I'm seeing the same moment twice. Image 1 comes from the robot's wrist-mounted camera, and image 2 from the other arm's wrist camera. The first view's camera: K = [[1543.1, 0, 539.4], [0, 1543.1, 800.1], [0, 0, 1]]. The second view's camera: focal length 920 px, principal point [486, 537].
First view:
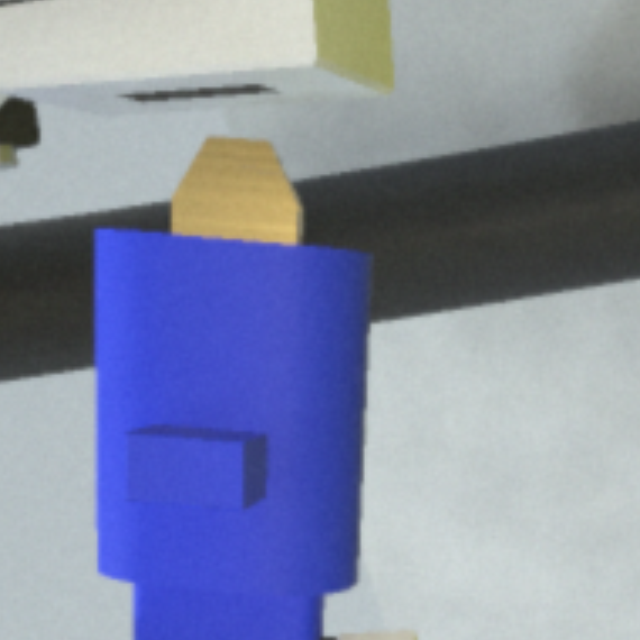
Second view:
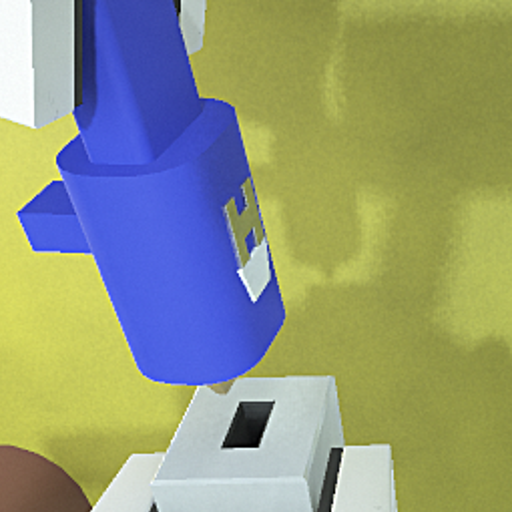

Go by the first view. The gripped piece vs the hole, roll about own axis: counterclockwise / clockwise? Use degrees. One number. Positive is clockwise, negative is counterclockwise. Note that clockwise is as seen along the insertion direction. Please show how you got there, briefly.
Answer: Across its tip, its midline runs from [209, 136] to [270, 141]
Matched to the hole, that would run from [211, 137] to [268, 141]
So it's rolled about 11° clockwise
So: 11
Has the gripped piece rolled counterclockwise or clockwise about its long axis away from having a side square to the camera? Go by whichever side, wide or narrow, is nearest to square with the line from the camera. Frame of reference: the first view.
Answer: counterclockwise
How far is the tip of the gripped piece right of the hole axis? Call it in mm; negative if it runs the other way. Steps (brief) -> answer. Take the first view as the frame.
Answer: Tip at [239, 139], hole at [198, 93]
Gap along the axis ≈ 3.1 mm
Pushed straight in, it lands at [234, 84]
Its miss has a component of 37.0 px right
Scale that way ≈ 16.0 px/mm
Offset = 37.0 / 16.0 = 2.3 mm
So: 2.3
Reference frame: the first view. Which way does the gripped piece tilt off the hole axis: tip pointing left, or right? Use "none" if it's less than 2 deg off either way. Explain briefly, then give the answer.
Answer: Tip at [239, 139]
30 mm back along its center line: [230, 608]
If it were straight, that would be at [283, 608]
The difference has a component of 53.4 px left
At about 14.69 px/mm, that's 53.4 / 14.69 = 3.6 mm
Its rear end leans asin(3.6 / 30) = 7° that way, so its tip points right
So: right
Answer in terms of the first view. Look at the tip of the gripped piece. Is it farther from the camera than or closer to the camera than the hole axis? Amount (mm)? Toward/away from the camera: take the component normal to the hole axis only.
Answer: closer, 3.5 mm
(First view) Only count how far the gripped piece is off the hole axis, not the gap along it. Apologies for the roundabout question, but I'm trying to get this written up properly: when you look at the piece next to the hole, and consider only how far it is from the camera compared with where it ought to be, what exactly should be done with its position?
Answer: Move it farther from the camera
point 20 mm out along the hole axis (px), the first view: [230, 412]
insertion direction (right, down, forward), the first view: [-0.04, -0.95, -0.31]
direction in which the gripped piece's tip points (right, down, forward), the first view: [0.08, -0.95, -0.30]
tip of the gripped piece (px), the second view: [228, 383]
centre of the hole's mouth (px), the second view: [249, 423]
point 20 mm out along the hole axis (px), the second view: [209, 248]
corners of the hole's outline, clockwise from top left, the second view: [242, 403], [271, 402], [256, 445], [224, 446]
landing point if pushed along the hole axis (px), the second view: [233, 408]
